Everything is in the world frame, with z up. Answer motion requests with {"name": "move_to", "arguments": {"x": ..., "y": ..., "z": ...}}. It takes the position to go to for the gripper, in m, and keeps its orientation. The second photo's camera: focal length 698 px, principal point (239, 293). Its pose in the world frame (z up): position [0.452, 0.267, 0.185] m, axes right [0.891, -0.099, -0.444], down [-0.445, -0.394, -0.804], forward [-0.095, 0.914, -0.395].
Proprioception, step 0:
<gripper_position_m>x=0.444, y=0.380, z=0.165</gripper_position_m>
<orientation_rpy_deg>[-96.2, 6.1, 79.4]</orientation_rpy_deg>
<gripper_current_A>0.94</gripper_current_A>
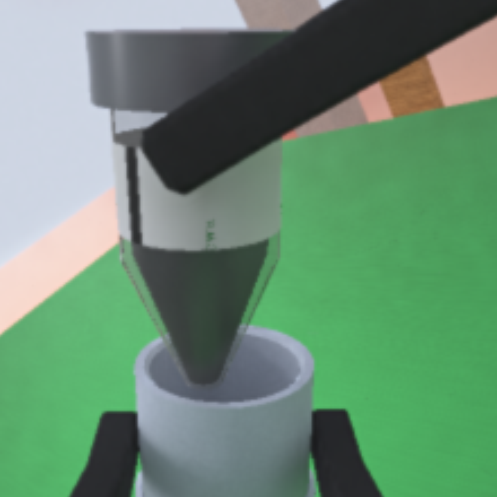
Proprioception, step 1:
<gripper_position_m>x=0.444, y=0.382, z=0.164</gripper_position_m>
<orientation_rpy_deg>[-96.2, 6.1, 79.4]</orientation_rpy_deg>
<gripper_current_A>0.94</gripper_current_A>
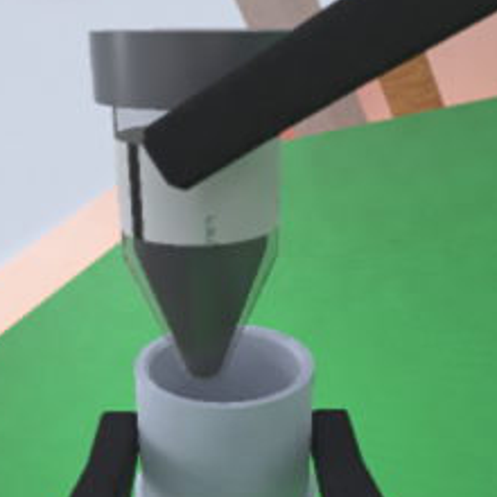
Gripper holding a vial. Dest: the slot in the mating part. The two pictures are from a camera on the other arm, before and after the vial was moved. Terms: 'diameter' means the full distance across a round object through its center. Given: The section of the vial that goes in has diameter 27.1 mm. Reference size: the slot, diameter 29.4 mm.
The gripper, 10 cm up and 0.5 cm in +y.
{"name": "move_to", "arguments": {"x": 0.444, "y": 0.387, "z": 0.264}}
